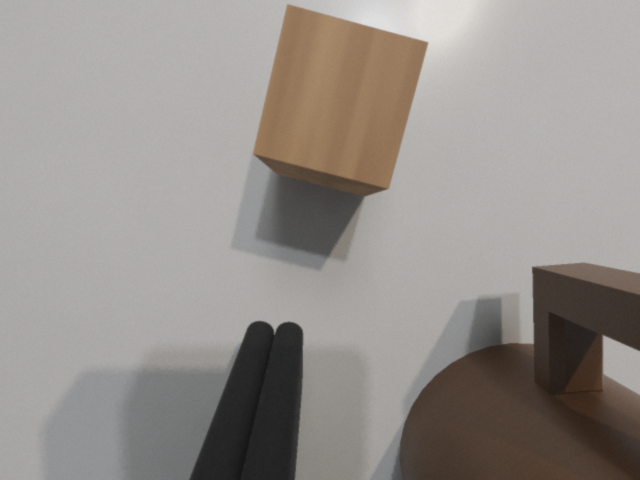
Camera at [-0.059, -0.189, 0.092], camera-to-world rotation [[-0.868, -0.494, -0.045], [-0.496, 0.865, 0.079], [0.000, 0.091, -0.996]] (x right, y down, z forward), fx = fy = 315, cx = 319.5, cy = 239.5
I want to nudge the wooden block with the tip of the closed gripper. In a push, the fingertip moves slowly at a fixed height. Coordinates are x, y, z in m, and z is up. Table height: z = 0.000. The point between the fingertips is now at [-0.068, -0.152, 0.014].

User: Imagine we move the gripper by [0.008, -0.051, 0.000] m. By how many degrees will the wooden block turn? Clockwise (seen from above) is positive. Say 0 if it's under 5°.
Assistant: -18
